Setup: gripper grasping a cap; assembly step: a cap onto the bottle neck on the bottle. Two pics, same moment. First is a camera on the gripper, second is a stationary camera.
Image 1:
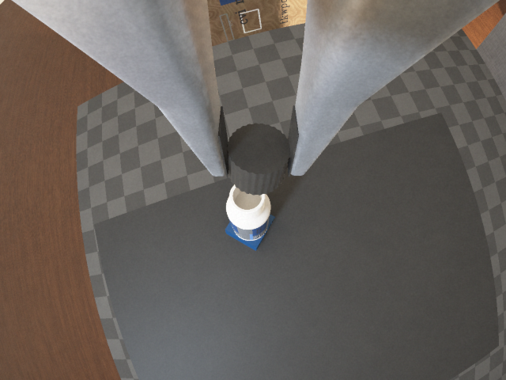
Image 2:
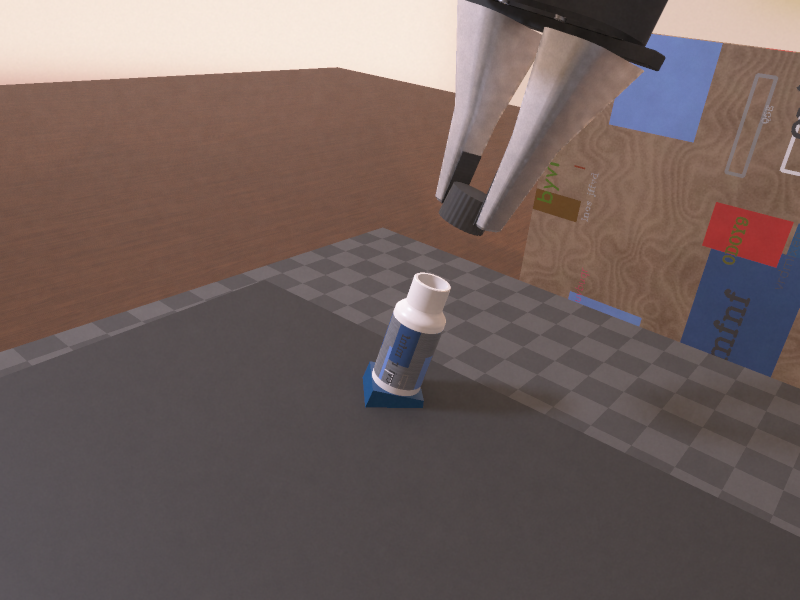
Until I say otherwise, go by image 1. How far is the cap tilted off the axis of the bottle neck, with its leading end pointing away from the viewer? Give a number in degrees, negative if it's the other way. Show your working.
If it were straight, the cap would be seen about 26° from end-on
It's seen about 33° from end-on
Its tail end leans 33 - 26 = 7° away from the viewer, so its leading end points toward the viewer
Answer: -7
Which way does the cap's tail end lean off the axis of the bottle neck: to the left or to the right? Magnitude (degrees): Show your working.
Leading end at [256, 170]
10 mm back along its center line: [258, 156]
If it were straight, that would be at [256, 159]
The difference has a component of 1.9 px to the right
At about 2.52 px/mm, that's 1.9 / 2.52 = 0.8 mm
Its tail end leans asin(0.8 / 10) = 5° that way, so its leading end points to the left
Answer: right, 5°
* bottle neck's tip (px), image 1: [247, 195]
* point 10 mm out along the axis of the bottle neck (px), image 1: [246, 189]
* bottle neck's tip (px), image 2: [432, 281]
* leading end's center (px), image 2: [460, 223]
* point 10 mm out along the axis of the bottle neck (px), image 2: [439, 264]
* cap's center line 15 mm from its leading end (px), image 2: [475, 196]
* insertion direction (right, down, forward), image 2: [-0.30, 0.86, 0.41]
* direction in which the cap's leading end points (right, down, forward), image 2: [-0.43, 0.82, 0.38]
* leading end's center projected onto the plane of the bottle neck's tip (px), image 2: [436, 286]
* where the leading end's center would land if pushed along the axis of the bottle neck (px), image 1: [256, 197]
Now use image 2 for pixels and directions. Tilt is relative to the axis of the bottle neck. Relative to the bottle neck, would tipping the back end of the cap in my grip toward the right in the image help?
No
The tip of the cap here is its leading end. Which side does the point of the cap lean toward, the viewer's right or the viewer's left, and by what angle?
The viewer's left, 7°
